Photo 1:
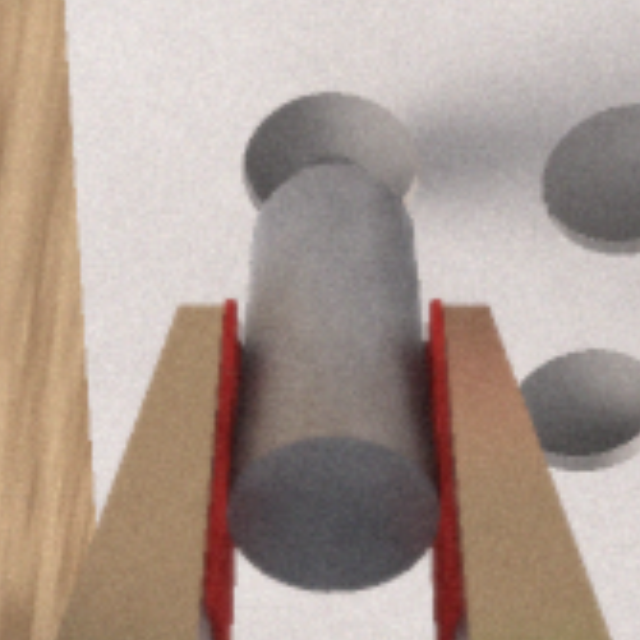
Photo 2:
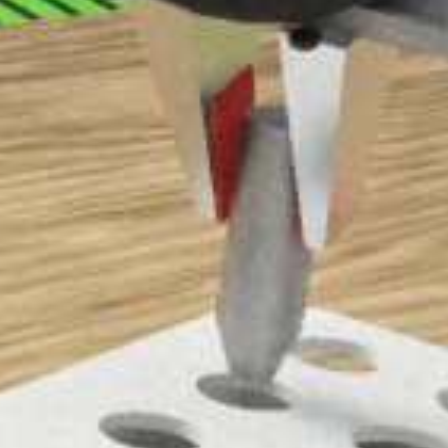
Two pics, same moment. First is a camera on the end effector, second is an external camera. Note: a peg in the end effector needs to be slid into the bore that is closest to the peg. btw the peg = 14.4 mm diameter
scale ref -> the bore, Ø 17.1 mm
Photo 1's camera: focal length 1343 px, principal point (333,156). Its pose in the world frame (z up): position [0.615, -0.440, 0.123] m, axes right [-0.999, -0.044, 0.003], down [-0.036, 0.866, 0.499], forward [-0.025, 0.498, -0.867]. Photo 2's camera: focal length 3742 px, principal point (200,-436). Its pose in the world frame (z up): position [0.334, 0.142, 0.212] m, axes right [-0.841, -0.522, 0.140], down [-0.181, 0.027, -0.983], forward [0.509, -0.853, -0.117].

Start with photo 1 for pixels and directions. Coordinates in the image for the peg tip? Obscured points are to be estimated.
(333,188)
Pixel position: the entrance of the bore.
(331,171)
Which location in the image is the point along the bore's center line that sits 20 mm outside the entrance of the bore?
(331,292)
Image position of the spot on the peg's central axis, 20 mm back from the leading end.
(333,316)
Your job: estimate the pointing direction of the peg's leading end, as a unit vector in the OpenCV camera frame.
[0.00, -0.50, 0.87]
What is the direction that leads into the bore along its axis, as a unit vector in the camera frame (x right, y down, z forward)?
[0.00, -0.50, 0.87]
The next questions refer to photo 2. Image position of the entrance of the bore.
(247,391)
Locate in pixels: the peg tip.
(251,373)
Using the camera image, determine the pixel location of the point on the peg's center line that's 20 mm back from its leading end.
(268,253)
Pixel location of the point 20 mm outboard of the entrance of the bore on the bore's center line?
(265,272)
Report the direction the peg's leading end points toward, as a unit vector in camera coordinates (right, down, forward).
[-0.14, 0.98, 0.12]
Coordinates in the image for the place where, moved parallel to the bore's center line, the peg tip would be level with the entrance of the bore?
(248,392)
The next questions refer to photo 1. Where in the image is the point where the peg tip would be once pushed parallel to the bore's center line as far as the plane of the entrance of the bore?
(333,171)
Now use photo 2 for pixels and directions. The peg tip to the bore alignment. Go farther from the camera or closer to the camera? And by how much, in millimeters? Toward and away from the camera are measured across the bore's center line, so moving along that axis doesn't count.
0 mm
